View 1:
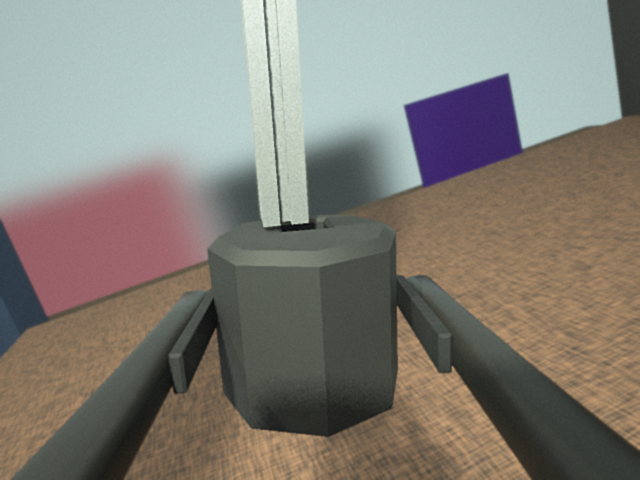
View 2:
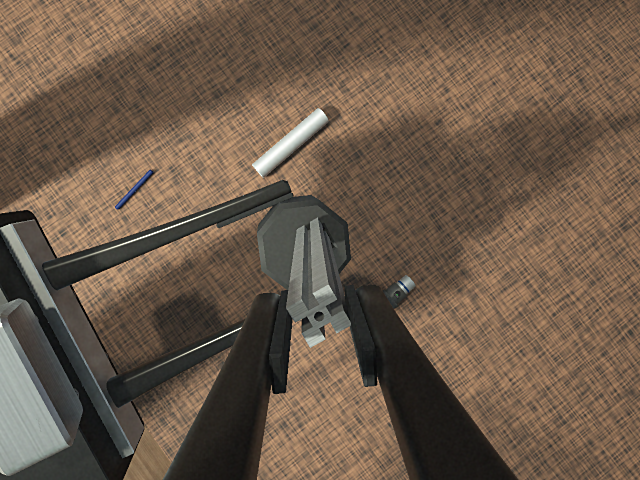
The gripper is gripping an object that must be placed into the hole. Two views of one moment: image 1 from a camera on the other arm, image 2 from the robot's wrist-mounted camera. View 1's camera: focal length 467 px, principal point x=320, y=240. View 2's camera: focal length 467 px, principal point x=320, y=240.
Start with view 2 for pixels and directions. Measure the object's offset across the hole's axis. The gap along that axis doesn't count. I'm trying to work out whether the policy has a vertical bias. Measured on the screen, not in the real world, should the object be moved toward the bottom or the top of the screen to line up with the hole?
Bottom

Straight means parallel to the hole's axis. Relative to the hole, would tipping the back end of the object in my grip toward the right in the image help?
Yes

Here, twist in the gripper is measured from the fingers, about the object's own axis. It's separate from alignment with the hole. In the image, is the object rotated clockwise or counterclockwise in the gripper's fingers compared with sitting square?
counterclockwise

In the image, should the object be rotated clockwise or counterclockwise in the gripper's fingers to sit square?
clockwise

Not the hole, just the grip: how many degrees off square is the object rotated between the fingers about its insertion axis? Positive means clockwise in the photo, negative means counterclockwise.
-25°

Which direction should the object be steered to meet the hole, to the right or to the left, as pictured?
It should be steered to the right.

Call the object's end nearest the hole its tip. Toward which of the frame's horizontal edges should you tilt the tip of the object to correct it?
Toward the bottom edge

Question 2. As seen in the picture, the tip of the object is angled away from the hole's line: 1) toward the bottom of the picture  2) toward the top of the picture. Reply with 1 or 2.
2

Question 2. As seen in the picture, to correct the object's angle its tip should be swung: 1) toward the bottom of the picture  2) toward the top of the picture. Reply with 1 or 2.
1
